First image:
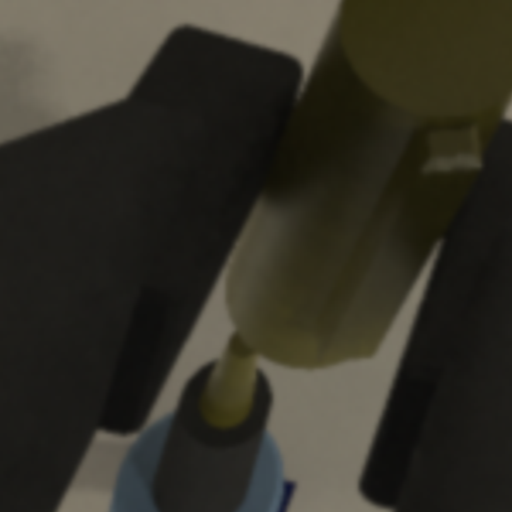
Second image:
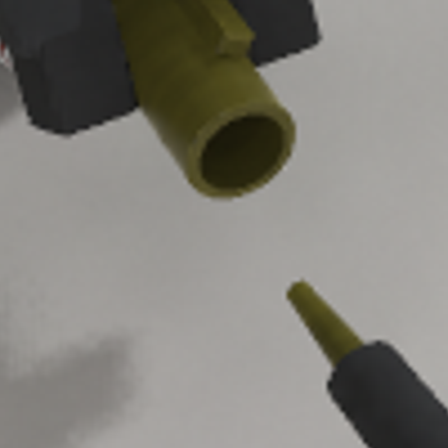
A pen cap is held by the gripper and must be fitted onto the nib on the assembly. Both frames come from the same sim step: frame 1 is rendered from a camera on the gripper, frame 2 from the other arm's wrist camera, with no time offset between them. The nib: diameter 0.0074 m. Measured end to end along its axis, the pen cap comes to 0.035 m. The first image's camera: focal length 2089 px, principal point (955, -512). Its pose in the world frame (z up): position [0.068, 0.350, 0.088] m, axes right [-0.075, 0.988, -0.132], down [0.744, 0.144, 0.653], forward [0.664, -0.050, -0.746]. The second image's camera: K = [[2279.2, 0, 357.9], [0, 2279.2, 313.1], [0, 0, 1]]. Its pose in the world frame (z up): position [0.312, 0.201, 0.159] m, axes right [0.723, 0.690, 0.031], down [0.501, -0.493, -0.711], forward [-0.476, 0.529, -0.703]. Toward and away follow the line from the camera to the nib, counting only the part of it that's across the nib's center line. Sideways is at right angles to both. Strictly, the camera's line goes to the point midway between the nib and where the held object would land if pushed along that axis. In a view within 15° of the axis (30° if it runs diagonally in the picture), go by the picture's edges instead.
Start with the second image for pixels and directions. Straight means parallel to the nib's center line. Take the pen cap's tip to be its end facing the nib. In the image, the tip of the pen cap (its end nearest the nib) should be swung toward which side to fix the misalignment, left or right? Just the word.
right

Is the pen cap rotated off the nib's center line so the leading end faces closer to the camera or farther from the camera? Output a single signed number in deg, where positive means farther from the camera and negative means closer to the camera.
-1

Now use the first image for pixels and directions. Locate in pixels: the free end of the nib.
(244, 342)

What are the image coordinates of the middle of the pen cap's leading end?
(311, 286)

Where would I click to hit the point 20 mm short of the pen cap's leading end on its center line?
(378, 149)

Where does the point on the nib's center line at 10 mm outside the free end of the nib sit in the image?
(262, 282)

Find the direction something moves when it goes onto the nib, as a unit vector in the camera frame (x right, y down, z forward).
[-0.35, 0.67, 0.65]

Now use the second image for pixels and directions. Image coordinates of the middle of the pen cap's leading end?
(242, 152)

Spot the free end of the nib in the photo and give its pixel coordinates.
(297, 290)

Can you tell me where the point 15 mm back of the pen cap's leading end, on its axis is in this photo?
(174, 57)

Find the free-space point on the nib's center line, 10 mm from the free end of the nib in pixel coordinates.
(242, 221)

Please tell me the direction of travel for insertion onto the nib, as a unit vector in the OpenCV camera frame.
[0.50, 0.62, -0.60]

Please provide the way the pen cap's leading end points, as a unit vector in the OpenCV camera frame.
[0.45, 0.64, -0.62]

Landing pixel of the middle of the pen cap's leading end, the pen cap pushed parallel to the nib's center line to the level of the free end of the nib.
(331, 261)

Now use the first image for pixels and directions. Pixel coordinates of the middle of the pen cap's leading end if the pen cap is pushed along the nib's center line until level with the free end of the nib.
(278, 383)

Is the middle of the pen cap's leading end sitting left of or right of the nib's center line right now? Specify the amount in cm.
0.3 cm right

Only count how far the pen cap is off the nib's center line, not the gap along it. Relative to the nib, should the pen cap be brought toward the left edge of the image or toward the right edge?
It should be brought toward the left edge.
